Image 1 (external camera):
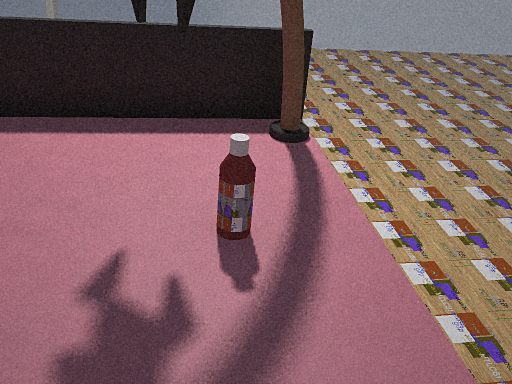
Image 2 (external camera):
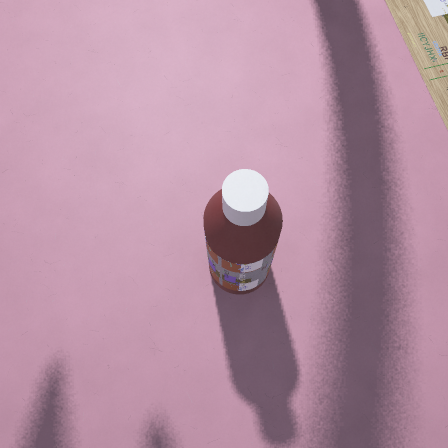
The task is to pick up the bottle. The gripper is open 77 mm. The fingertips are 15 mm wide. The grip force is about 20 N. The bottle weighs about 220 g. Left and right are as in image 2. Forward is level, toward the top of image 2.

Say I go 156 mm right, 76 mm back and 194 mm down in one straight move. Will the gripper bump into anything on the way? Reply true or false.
false
